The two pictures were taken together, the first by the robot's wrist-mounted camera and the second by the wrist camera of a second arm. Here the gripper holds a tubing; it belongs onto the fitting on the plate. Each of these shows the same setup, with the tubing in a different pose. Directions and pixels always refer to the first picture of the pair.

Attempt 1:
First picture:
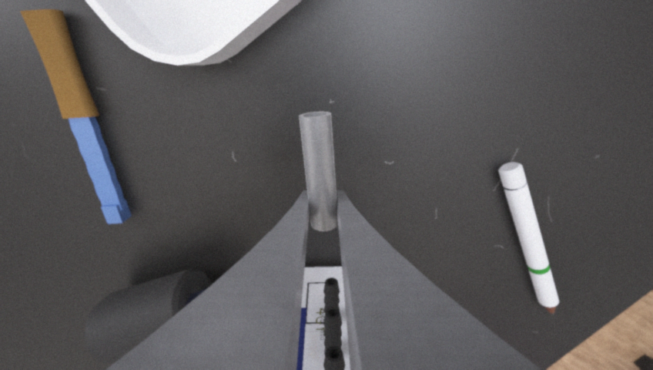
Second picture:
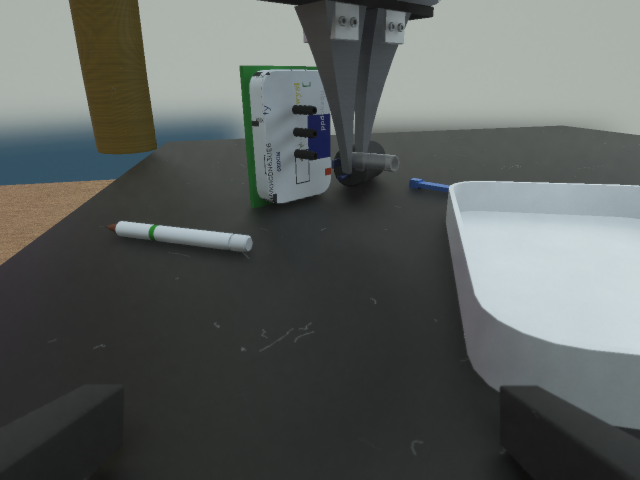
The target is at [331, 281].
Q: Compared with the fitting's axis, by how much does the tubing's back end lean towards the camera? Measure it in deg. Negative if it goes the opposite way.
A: 2
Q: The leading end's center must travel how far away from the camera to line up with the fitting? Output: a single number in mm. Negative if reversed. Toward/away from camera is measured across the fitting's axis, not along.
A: 1
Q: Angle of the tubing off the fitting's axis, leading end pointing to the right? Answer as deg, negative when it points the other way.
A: 3
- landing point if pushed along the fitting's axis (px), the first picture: [326, 283]

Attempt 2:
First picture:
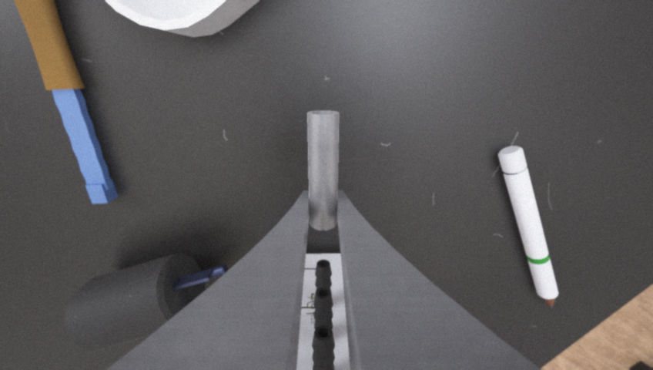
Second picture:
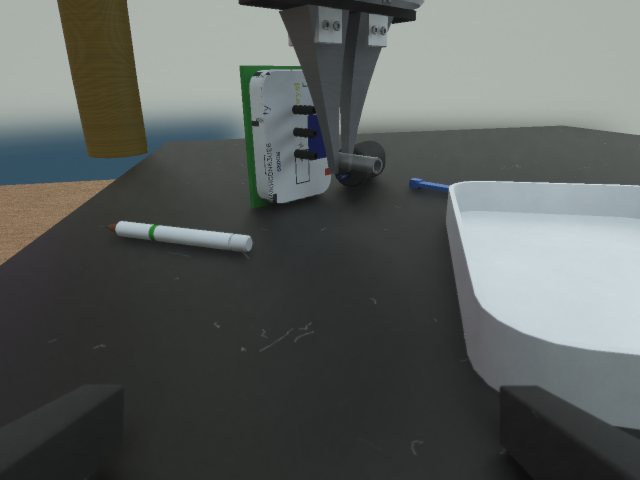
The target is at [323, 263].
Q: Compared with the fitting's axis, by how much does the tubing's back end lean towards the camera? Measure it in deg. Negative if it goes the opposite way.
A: 0
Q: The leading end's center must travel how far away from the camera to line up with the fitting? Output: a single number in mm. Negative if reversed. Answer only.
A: 0
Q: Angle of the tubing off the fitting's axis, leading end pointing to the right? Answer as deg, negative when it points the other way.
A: 0
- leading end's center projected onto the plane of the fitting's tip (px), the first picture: [323, 263]

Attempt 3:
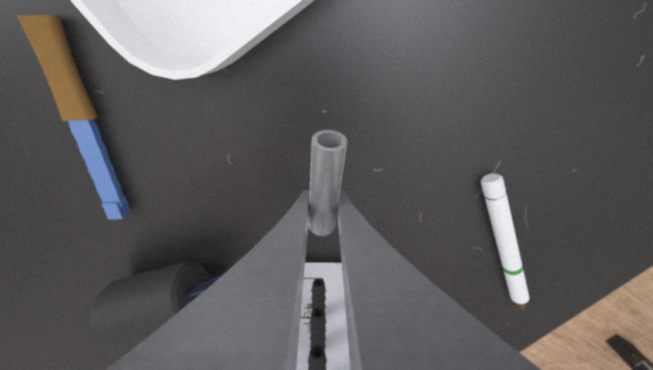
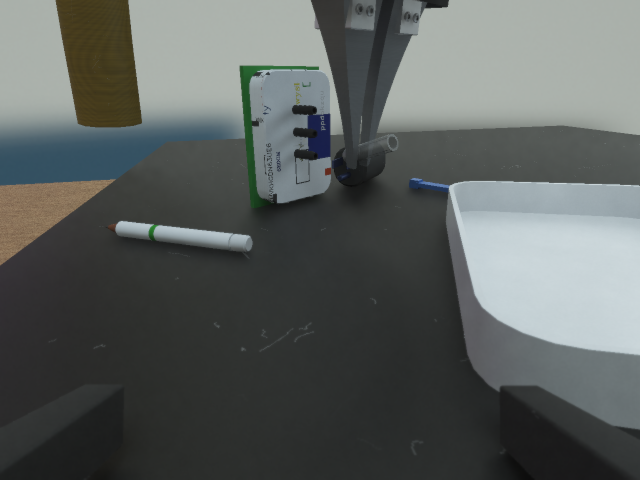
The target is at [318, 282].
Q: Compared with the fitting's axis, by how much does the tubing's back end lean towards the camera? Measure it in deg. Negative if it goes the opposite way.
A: 18
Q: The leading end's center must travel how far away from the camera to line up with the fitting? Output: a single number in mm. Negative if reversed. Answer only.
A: 3
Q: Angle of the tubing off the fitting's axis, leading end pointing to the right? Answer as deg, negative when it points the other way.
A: -3
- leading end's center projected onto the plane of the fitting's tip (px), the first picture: [320, 288]

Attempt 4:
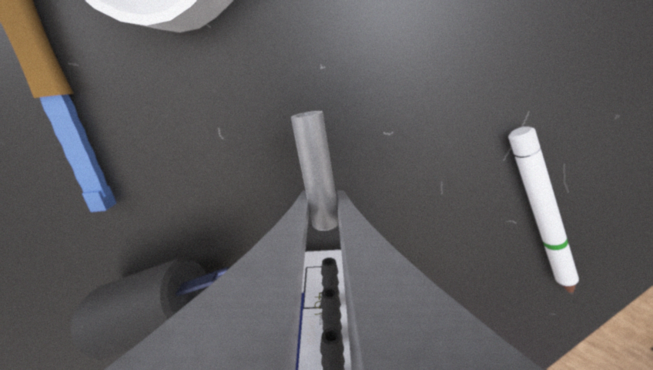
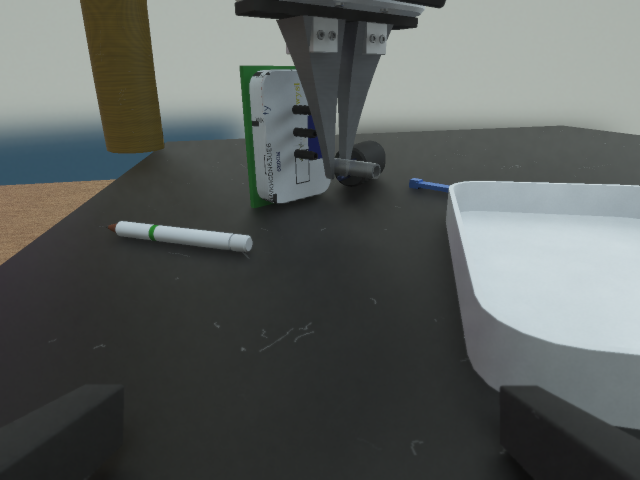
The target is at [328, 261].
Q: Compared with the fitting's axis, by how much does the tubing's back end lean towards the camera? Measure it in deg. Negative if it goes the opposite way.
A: -1
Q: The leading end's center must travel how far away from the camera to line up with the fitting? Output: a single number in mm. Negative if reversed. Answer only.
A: -4
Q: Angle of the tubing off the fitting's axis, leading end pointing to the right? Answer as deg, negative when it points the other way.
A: 6
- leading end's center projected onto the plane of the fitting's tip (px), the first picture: [328, 254]

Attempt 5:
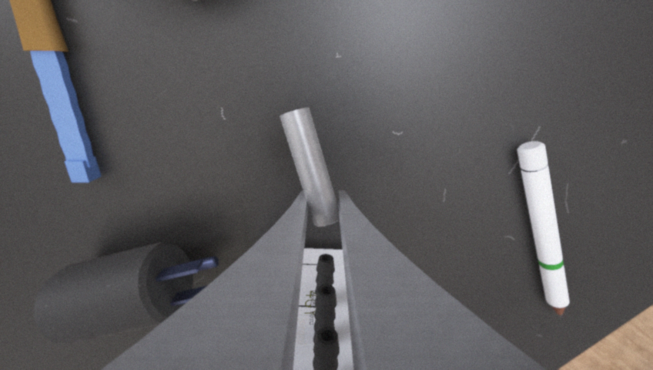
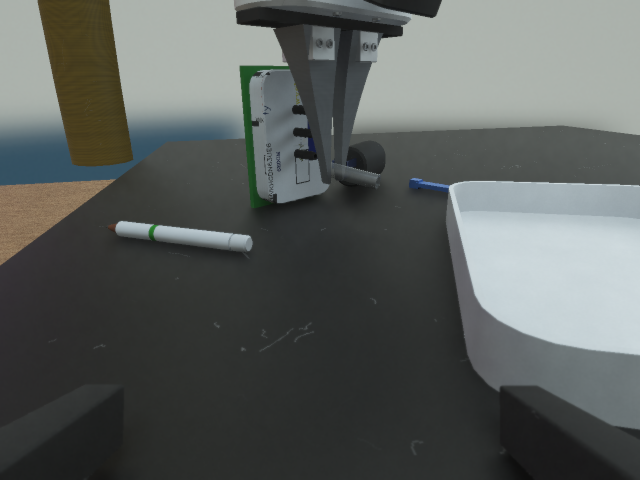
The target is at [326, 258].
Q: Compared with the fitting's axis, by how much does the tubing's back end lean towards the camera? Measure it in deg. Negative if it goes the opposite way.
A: -9
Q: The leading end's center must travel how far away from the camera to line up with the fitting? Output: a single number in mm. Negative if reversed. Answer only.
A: -7
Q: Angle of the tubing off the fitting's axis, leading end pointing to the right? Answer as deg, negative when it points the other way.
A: 20
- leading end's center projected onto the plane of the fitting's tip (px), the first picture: [326, 246]

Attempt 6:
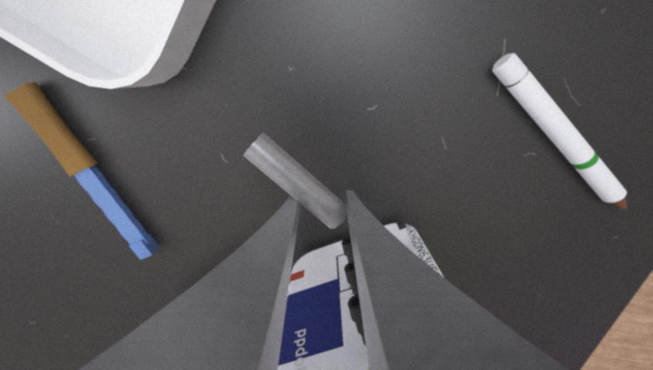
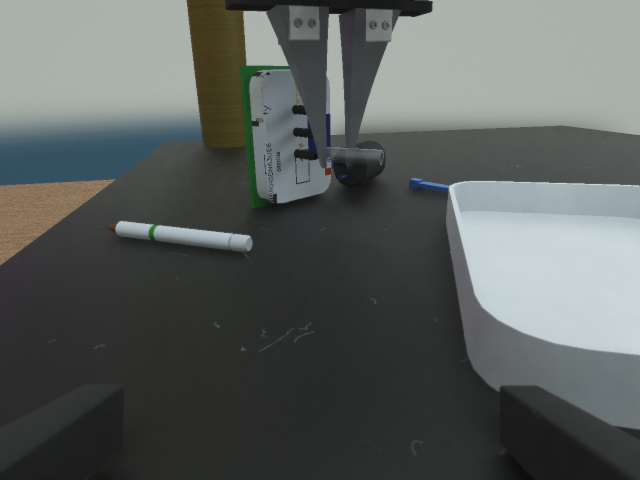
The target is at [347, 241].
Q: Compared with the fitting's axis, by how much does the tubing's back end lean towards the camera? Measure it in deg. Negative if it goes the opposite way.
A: -5
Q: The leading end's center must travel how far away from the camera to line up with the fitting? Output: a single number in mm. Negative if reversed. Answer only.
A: 3
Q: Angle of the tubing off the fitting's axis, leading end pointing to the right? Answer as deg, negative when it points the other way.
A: 25
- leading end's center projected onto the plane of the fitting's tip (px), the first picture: [351, 244]
